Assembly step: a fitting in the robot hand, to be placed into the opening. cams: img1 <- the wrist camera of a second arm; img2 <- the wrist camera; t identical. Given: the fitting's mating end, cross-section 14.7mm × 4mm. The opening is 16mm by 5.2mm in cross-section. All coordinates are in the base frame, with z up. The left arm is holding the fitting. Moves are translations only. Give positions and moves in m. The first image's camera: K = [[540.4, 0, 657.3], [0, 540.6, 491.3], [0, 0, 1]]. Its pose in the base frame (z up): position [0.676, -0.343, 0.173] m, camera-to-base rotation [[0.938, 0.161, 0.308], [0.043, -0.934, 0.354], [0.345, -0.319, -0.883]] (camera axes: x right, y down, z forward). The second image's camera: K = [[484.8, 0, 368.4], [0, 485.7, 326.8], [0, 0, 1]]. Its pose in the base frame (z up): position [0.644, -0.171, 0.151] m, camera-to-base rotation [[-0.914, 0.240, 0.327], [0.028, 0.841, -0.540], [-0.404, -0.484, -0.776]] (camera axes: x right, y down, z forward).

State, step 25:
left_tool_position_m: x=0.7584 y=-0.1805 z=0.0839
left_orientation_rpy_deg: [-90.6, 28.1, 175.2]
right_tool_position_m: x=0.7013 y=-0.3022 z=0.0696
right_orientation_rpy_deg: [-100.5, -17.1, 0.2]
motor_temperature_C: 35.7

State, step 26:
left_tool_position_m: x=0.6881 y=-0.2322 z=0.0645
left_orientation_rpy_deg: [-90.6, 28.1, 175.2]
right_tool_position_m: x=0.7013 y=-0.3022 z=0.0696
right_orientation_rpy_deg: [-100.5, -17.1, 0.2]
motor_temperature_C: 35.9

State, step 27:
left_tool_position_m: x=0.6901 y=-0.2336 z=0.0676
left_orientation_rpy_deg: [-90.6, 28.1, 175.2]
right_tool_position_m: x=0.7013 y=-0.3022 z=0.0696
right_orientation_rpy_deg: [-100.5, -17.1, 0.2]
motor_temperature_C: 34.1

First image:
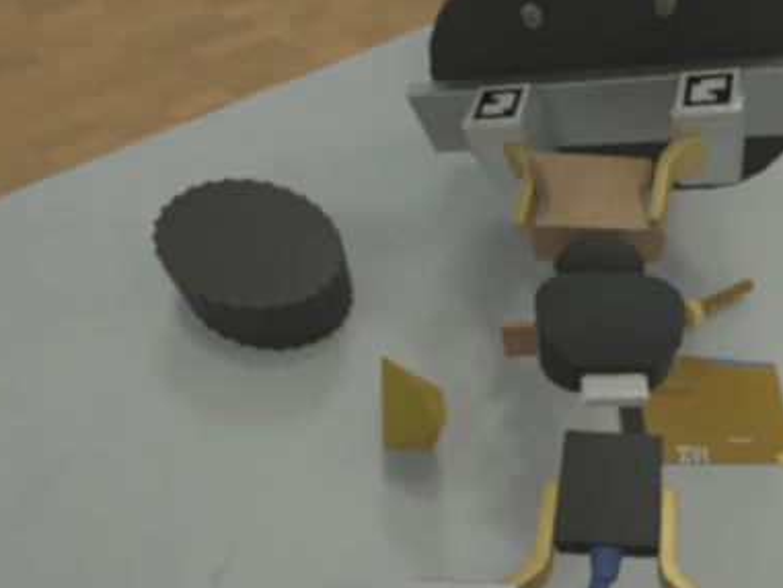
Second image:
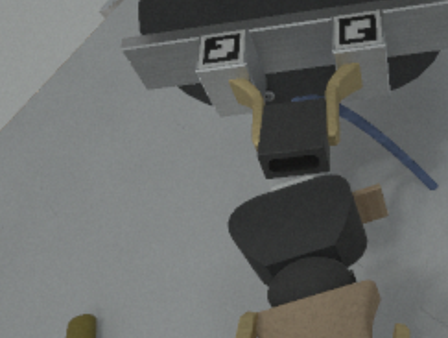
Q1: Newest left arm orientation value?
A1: [-90.6, 28.1, 175.2]
